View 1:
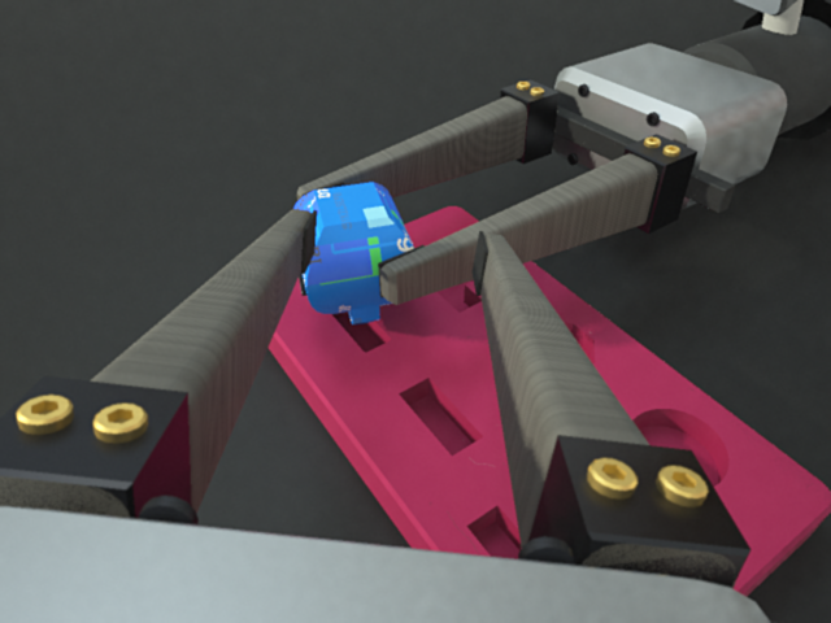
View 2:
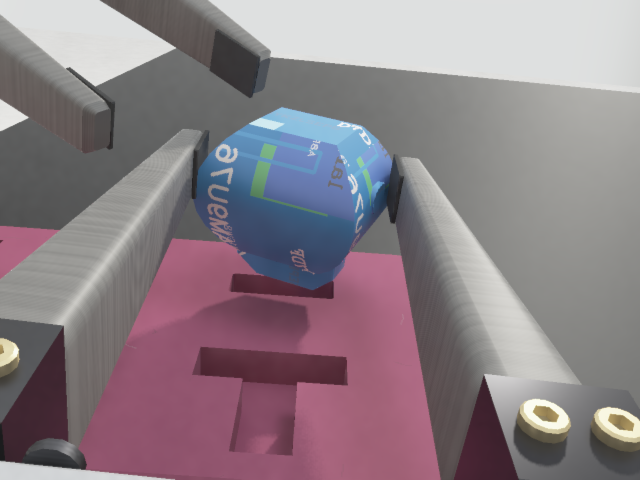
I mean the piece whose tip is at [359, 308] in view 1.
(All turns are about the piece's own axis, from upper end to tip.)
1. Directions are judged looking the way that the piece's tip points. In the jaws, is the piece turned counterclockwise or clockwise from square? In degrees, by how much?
Clockwise, 20 deg

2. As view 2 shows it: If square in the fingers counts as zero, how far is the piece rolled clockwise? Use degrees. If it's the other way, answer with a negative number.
20

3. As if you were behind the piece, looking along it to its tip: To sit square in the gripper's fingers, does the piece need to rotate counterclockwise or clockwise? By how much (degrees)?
Counterclockwise, 20 deg
